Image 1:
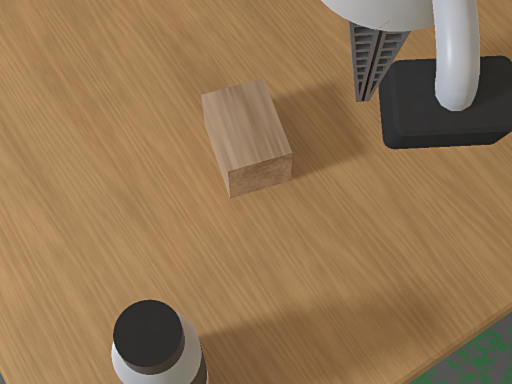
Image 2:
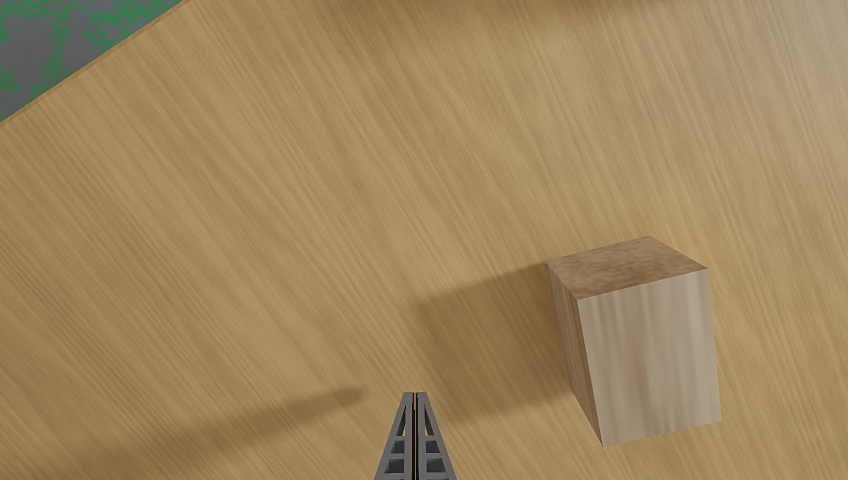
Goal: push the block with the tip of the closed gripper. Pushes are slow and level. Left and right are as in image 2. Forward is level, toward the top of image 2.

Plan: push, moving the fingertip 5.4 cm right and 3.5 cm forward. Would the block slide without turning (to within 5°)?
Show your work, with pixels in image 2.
The push goes from [415, 398] to [583, 300].
In image 2, it goes mostly right.
The center of mass is at [627, 335].
The push's line passes above the center of mass.
Pushing right, above the center of mass, turns it clockwise.
Answer: No

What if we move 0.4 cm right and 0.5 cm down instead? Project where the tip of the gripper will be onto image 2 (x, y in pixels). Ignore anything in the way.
[425, 390]

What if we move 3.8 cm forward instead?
[414, 295]

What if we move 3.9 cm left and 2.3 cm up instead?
[281, 449]

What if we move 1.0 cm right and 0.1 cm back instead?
[444, 401]

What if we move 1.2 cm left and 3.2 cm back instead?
[380, 476]
